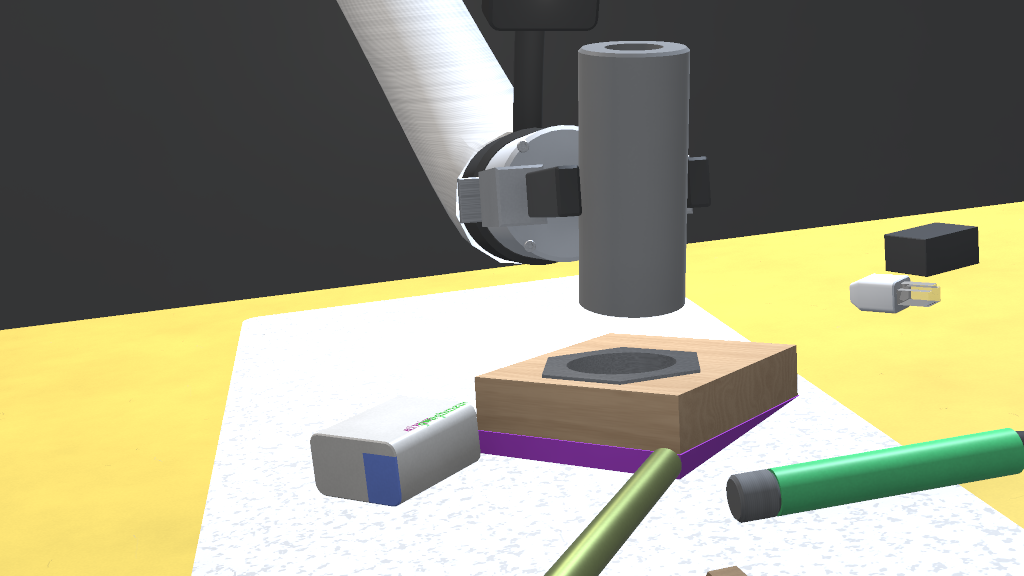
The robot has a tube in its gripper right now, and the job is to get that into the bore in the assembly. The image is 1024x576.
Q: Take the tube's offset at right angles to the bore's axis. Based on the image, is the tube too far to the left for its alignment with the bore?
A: No
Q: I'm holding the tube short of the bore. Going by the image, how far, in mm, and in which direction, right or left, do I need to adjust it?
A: 4 mm, left
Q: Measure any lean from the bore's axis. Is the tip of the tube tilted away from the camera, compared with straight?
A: Yes
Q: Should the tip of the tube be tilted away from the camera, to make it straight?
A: No
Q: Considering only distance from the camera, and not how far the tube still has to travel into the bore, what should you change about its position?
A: Move it farther from the camera
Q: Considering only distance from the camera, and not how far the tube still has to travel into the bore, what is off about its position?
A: It is too close to the camera
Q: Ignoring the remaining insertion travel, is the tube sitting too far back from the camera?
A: No.
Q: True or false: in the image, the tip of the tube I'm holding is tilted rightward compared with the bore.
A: False
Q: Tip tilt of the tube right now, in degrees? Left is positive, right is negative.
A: +2.7°
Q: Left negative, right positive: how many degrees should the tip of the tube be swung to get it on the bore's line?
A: 2.7°
